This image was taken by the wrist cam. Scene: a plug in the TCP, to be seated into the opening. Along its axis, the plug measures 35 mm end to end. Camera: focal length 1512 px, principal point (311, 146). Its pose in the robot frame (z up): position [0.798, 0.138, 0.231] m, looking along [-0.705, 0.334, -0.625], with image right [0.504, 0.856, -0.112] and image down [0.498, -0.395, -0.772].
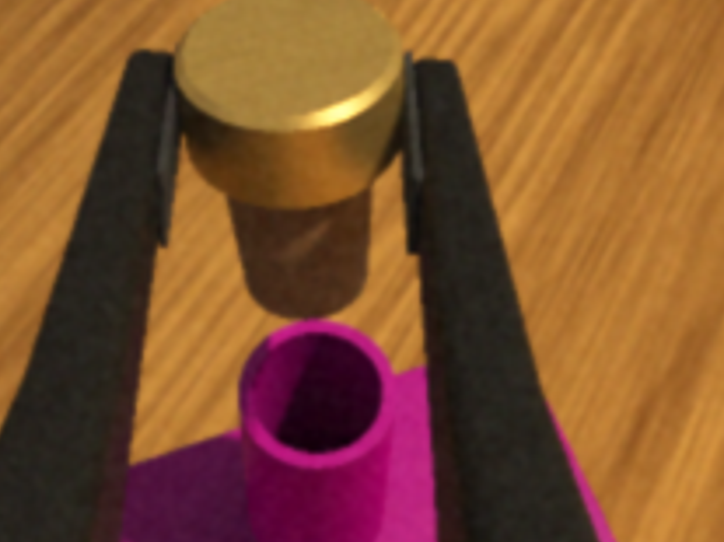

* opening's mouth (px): (317, 391)
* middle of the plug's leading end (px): (306, 273)
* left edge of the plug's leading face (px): (244, 276)
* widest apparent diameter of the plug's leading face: 123 px
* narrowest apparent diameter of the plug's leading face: 91 px
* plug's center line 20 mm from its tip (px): (296, 153)
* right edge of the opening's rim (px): (383, 391)
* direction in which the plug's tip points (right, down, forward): [0.05, 0.73, 0.68]
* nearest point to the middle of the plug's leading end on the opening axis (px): (317, 304)
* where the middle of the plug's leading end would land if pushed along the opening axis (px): (307, 363)
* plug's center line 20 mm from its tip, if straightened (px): (305, 187)
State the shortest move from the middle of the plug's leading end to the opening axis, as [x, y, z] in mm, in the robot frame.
[4.0, -1.0, -1.4]
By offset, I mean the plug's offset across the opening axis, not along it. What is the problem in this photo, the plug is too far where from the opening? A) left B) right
A
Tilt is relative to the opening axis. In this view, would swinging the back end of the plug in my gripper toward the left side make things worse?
Yes
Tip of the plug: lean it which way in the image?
Left
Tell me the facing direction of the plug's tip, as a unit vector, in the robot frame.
[-0.08, -0.02, -1.00]
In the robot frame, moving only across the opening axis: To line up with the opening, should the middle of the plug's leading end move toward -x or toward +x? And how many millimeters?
4.0 mm +x
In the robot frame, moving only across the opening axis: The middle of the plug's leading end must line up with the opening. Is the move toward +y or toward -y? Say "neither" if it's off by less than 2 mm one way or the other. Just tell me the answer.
neither
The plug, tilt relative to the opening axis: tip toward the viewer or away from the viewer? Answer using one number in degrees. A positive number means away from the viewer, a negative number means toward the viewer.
-14
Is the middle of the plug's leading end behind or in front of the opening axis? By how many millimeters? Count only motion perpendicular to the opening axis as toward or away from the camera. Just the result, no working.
4.2 mm behind
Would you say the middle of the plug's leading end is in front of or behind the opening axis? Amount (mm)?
4.2 mm behind
